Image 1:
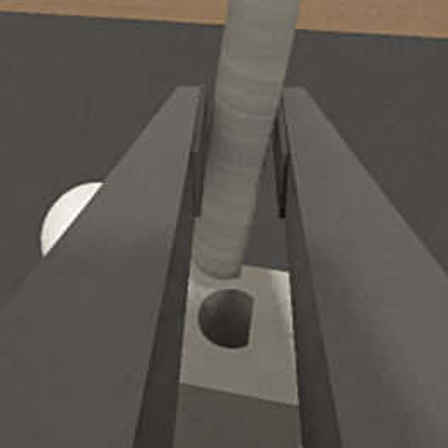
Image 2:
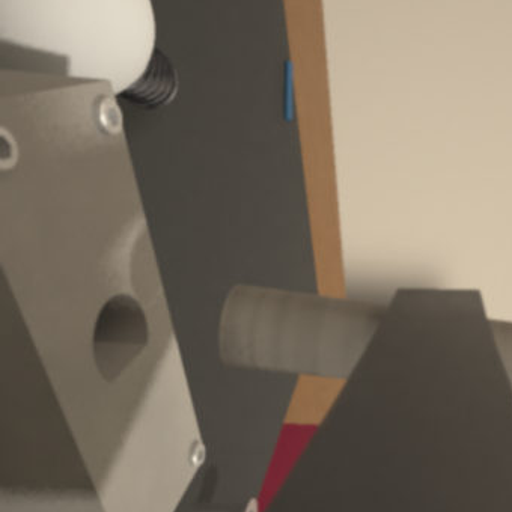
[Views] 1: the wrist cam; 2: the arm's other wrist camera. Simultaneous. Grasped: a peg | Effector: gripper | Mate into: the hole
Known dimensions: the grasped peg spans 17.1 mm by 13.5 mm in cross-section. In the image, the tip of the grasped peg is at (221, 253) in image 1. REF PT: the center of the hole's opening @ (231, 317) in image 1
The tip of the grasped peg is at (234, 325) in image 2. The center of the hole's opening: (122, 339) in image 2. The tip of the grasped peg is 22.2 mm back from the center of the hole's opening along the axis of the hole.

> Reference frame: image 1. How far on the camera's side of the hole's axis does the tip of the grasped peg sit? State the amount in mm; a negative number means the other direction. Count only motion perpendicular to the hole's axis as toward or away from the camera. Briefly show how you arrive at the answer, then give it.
Image 1: tip at (221, 253), hole at (231, 317)
Image 2: tip at (234, 325), hole at (122, 339)
Let g be the gap along the axis, d the offset away from image 1's camera, and s the offset to the right in image 1
s ≈ -3.9 mm
In image 1 it looks 14.8 mm out along the axis: 0.61 g + 0.79 d + 0.02 s = 14.8
In image 2 it looks 18.8 mm out along the axis: 0.87 g + 0.38 d + 0.3 s = 18.8
Solving: g = 22.2 mm, d = 1.7 mm
Final answer: -1.7
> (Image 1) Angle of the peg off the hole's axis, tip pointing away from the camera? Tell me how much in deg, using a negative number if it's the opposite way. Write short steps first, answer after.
If it were straight, the peg would be seen about 43° from end-on
It's seen about 43° from end-on
Its back end leans 43 - 43 = 0°
Final answer: 0
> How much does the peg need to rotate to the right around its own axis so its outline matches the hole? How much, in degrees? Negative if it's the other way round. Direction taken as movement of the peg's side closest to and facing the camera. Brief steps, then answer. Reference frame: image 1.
Across its tip, its midline runs from (196, 249) to (246, 256)
Matched to the hole, that would run from (197, 247) to (246, 258)
So it's rolled about 7° to the right
Final answer: -7
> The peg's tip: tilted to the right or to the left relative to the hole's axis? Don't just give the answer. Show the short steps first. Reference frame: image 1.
Tip at (221, 253)
50 mm back along its center line: (253, 92)
If it were straight, that would be at (233, 88)
The difference has a component of 20.1 px to the right
At about 4.49 px/mm, that's 20.1 / 4.49 = 4.5 mm
Its back end leans asin(4.5 / 50) = 5° that way, so its tip points to the left
Final answer: left
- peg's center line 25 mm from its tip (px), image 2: (358, 341)
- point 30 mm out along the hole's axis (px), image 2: (274, 347)
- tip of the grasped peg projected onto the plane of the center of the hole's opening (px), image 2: (120, 319)
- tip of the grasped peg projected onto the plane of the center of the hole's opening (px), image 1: (217, 310)
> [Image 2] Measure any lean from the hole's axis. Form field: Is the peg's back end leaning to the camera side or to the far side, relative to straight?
The back end leans 3° to the far side.
